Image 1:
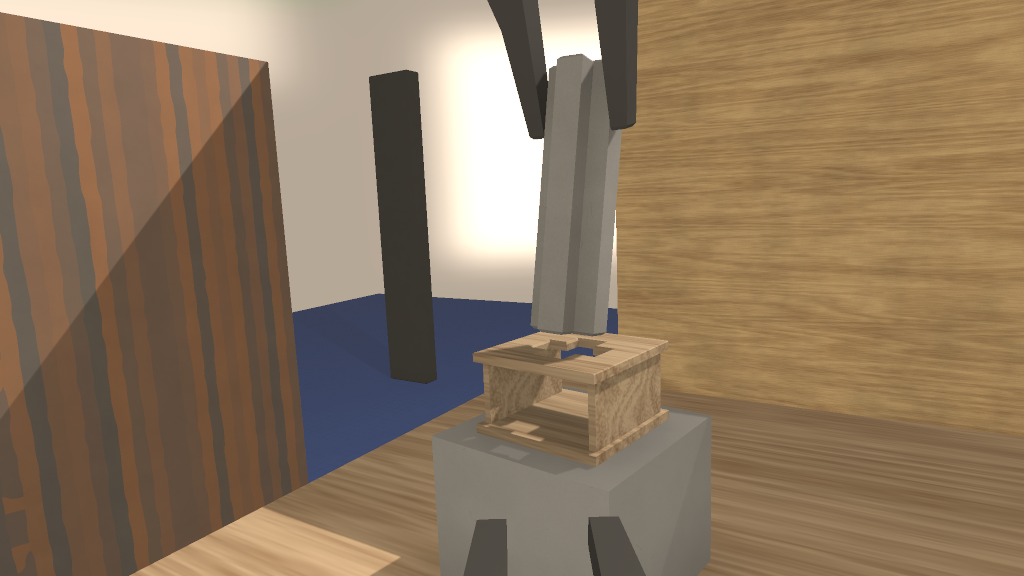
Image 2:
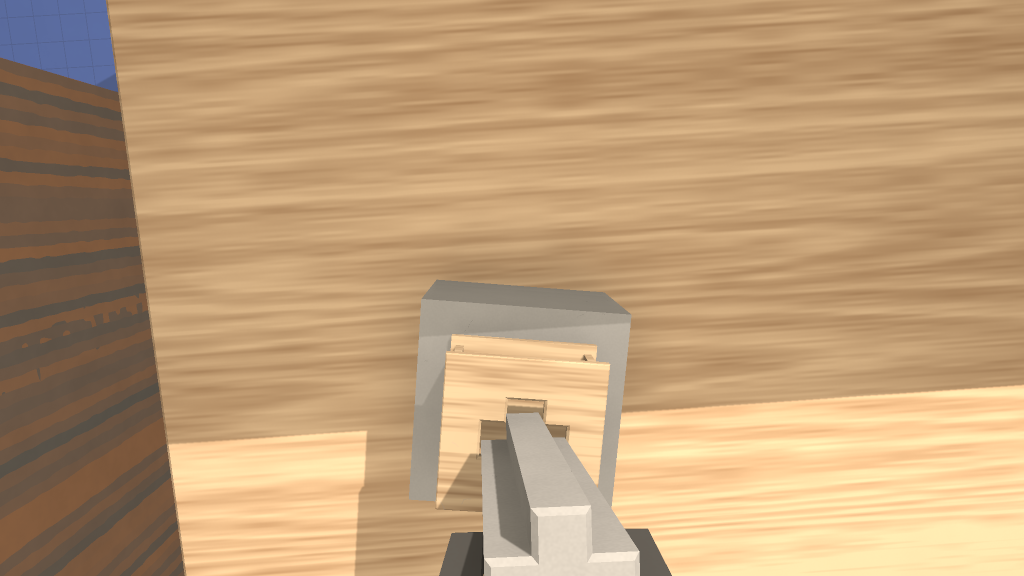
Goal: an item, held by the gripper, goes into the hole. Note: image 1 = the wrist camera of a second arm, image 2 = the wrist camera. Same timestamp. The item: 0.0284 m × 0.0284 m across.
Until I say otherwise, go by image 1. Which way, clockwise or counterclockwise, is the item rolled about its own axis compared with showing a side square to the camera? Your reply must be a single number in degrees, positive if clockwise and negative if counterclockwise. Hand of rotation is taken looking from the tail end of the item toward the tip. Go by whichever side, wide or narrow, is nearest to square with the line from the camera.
28.5
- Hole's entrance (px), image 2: (522, 442)

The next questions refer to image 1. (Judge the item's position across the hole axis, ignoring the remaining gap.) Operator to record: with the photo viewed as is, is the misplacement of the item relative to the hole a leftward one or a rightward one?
Leftward

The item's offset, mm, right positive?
-1.0 mm
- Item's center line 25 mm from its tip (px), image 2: (528, 473)
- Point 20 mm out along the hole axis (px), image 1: (569, 298)
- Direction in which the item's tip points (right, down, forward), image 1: [-0.07, 1.00, 0.04]
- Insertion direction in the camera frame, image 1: [0.04, 0.99, 0.15]

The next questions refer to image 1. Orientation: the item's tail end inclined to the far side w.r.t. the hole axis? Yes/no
Yes

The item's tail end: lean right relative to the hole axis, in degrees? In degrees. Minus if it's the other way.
5.9
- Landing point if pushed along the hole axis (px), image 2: (522, 447)

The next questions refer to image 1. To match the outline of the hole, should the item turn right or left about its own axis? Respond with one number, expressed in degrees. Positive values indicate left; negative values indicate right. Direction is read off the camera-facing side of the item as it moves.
5.6
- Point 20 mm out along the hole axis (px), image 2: (525, 465)
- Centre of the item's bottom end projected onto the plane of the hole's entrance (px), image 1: (568, 348)
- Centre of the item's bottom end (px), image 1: (567, 331)
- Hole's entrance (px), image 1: (570, 347)
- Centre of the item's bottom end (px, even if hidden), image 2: (523, 454)
